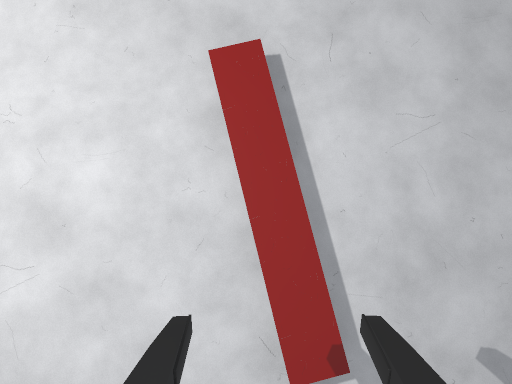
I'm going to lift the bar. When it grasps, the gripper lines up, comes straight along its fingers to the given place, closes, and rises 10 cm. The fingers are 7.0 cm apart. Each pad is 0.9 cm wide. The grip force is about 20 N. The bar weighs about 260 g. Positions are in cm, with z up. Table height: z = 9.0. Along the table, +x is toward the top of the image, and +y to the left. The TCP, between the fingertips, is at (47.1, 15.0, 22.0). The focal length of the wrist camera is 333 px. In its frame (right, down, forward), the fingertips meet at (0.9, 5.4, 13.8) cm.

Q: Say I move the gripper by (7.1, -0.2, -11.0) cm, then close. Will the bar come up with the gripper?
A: Yes.

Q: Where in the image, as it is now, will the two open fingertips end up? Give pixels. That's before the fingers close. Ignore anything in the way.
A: (222, 190) and (313, 190)

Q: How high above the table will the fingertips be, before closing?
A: 2.0 cm

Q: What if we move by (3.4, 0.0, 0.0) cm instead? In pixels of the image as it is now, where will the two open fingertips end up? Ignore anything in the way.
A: (194, 240) and (357, 240)

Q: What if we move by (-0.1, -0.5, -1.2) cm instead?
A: (208, 318) and (363, 317)

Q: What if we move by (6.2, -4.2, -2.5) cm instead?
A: (284, 185) and (419, 185)
